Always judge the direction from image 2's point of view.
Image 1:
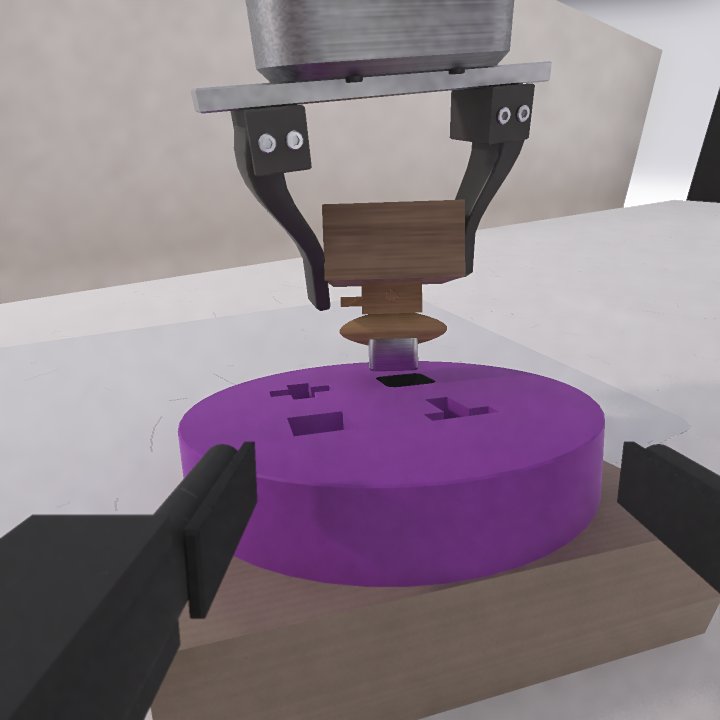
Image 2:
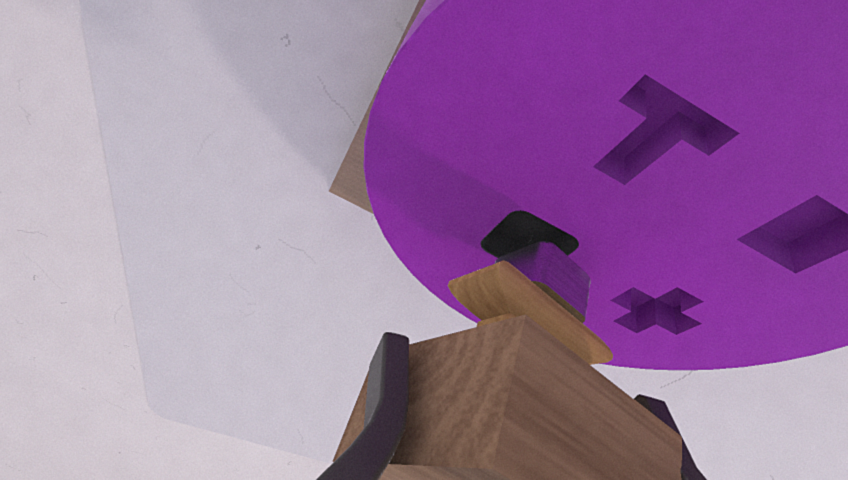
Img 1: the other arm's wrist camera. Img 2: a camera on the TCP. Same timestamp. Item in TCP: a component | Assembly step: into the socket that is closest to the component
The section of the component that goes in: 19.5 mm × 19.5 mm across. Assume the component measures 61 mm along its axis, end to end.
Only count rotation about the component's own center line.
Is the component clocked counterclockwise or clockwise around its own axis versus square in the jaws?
clockwise
